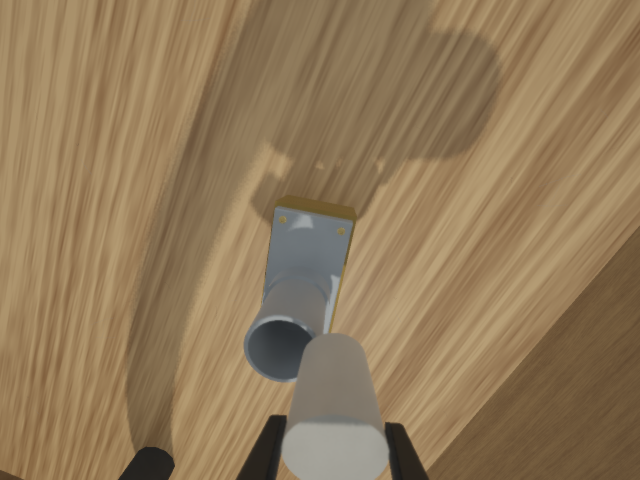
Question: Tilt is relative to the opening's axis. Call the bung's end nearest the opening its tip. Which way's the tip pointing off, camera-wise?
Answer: Toward the camera.

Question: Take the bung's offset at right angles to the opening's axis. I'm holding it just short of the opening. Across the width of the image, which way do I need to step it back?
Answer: To the left.

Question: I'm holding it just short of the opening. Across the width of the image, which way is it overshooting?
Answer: To the right.

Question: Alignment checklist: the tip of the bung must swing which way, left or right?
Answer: right

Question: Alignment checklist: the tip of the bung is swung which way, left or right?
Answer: left
